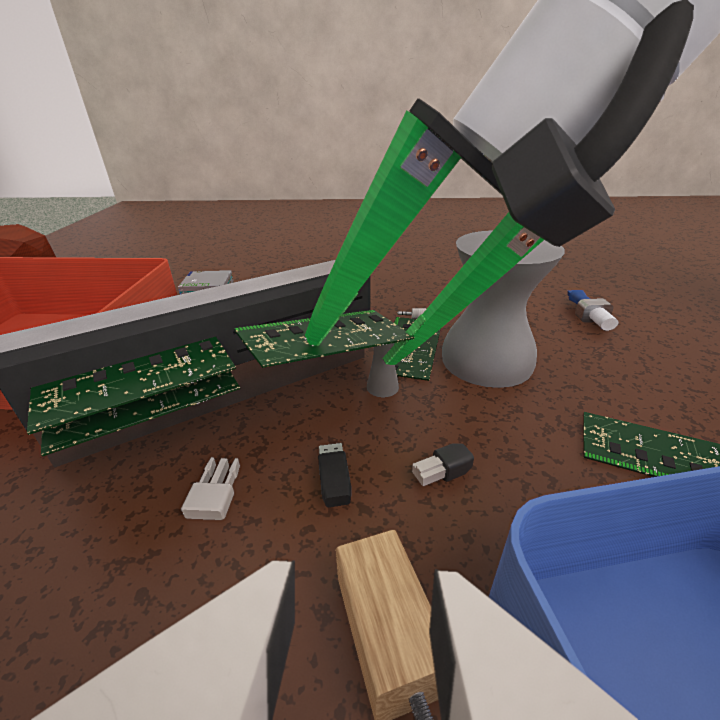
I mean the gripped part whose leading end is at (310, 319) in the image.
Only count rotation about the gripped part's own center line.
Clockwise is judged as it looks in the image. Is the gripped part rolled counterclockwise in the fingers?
Yes
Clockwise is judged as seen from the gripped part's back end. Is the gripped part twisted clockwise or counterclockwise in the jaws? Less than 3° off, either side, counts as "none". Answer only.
Counterclockwise
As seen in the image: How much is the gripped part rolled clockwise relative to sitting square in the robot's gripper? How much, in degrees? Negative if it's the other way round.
-23.0
